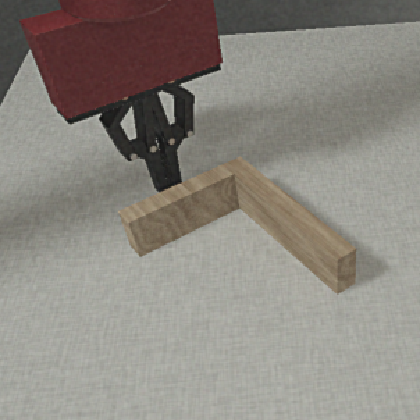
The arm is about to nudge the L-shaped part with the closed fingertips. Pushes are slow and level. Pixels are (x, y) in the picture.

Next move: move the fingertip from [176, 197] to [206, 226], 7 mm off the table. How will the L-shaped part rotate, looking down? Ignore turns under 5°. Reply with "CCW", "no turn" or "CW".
CCW
